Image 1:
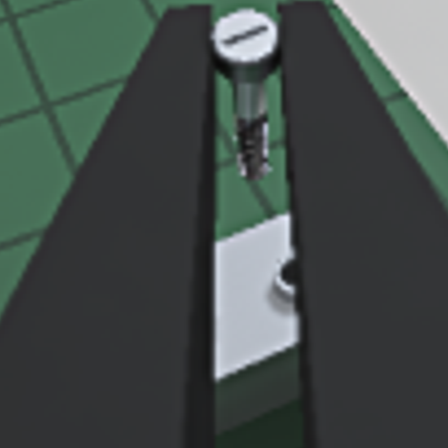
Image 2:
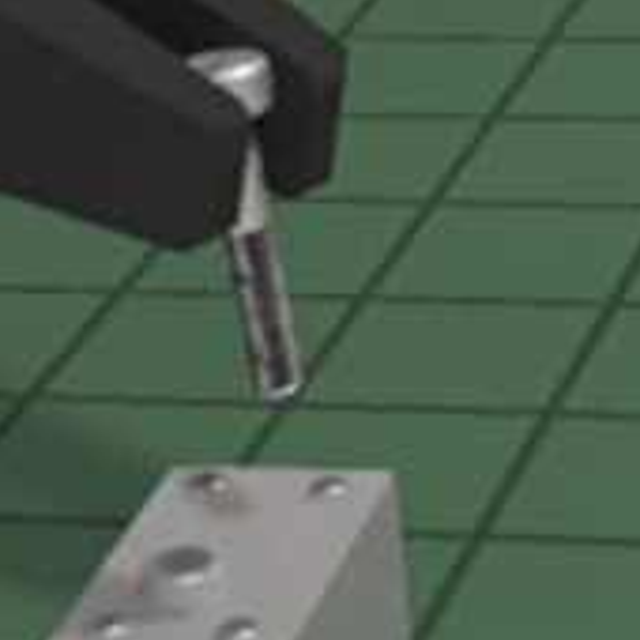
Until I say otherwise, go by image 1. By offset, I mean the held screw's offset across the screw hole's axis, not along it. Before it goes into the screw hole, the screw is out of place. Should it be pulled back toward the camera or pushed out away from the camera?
Pulled back

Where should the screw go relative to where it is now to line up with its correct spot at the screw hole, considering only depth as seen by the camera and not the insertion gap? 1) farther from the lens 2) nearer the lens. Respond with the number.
2

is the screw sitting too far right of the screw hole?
no

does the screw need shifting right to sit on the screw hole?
yes

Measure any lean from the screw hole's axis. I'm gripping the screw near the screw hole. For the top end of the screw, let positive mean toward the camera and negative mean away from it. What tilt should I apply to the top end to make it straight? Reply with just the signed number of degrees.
-6
